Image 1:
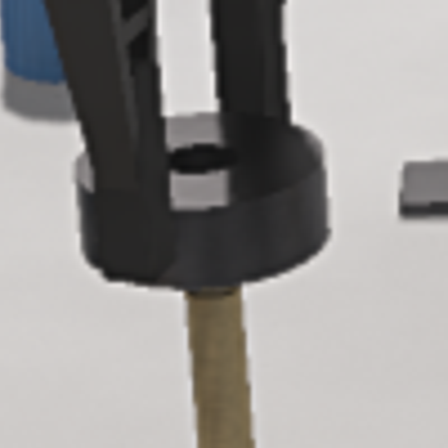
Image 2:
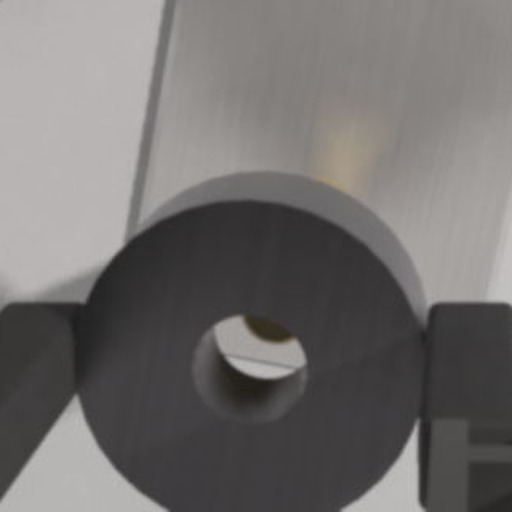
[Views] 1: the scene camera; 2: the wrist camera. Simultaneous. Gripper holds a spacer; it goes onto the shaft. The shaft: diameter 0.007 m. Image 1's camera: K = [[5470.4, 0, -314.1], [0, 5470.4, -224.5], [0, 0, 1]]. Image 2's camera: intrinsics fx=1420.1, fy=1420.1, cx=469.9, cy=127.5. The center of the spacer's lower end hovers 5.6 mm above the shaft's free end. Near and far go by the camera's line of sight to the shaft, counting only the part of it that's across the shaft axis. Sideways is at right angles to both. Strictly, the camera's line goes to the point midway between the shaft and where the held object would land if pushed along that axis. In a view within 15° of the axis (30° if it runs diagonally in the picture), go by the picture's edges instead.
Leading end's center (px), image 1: (205, 240)
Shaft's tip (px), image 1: (212, 283)
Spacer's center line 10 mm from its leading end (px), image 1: (199, 163)
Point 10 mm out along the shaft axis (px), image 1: (206, 207)
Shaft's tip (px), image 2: (275, 312)
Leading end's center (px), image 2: (267, 328)
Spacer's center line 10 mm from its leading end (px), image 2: (250, 367)
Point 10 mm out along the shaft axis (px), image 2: (260, 349)
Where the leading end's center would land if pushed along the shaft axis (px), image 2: (275, 308)
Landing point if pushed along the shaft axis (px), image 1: (209, 283)
